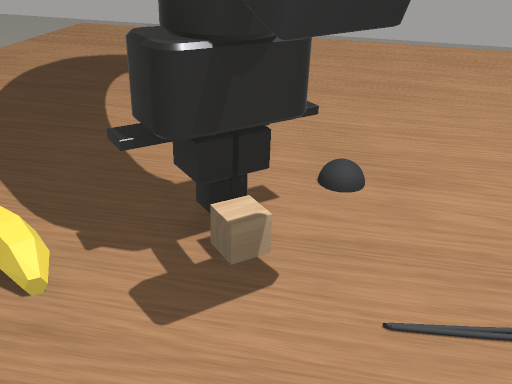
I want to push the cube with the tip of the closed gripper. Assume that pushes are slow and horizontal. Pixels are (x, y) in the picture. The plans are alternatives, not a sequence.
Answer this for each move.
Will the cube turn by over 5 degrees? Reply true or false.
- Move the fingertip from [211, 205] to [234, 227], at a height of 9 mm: false
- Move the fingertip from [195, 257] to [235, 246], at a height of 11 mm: true
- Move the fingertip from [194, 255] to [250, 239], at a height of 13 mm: true
